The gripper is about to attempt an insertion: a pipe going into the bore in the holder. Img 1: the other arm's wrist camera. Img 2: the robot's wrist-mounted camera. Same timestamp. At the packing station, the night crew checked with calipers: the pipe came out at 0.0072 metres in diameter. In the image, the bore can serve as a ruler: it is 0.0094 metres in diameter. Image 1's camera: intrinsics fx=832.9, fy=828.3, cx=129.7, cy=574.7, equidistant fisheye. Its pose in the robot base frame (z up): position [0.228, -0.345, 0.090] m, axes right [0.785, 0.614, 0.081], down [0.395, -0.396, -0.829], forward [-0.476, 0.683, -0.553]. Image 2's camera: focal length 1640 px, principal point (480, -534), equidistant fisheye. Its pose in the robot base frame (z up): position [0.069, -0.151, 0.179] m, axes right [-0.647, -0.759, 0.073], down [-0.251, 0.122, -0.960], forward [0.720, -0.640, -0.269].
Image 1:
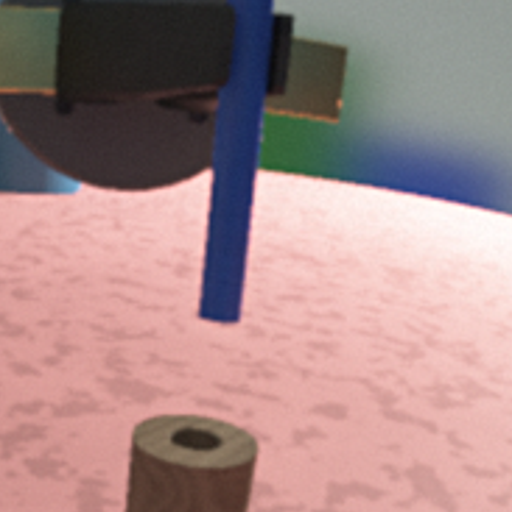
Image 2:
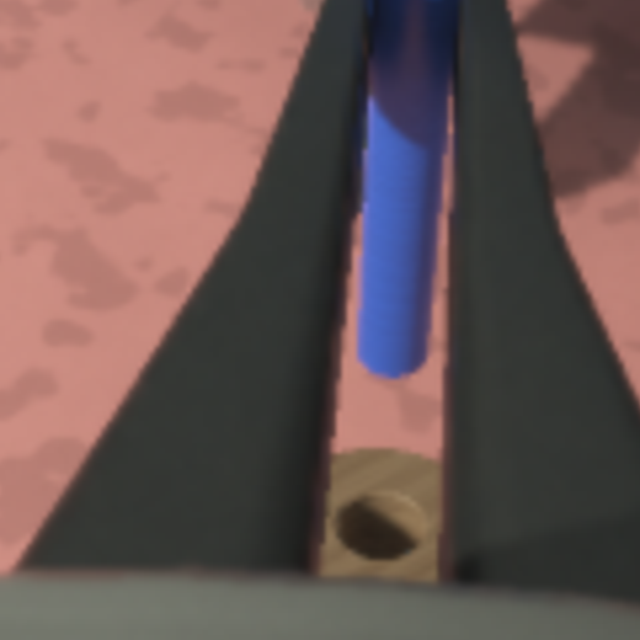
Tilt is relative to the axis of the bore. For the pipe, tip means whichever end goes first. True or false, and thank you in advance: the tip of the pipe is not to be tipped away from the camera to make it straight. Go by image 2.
True

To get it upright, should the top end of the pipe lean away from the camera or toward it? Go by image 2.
away

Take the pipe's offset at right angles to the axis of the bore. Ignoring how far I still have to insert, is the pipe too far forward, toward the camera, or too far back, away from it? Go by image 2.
It's too far back.

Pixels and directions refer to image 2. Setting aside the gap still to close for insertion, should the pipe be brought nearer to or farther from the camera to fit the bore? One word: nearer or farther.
nearer
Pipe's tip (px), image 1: (219, 318)
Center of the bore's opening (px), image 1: (195, 438)
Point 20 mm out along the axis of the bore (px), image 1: (208, 335)
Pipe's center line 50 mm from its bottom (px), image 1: (248, 20)
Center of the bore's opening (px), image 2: (380, 525)
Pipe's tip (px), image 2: (392, 351)
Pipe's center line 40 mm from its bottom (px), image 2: (413, 56)
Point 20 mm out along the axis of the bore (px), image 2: (388, 410)
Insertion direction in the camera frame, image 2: [-0.07, 0.96, 0.27]
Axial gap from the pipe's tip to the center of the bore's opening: 24.4 mm
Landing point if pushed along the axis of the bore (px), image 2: (383, 494)
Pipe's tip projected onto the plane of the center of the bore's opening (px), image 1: (201, 449)

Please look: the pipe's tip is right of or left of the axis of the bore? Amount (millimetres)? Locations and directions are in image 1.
Right, 1.4 mm

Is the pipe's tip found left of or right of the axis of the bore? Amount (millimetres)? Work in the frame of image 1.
Right, 1.4 mm
